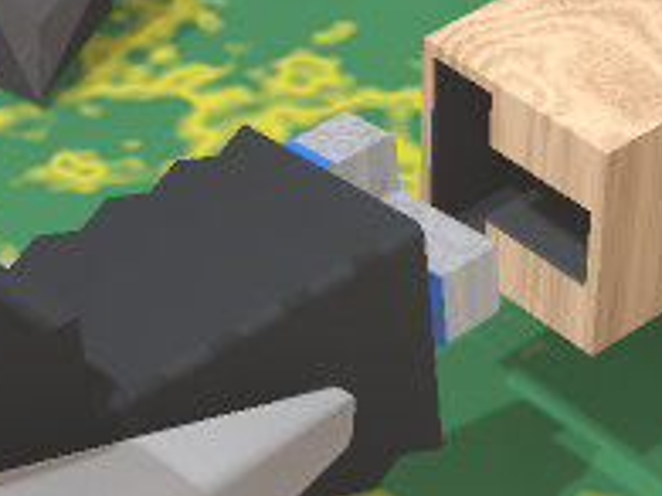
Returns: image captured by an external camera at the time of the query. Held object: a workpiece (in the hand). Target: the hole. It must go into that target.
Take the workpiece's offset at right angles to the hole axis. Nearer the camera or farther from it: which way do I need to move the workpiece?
Farther from it.
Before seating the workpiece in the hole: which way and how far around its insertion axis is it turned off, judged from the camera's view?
counterclockwise 6°
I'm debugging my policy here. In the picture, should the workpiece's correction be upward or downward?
Downward
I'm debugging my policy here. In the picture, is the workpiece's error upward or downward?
Upward
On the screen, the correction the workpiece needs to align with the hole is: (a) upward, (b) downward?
(b) downward
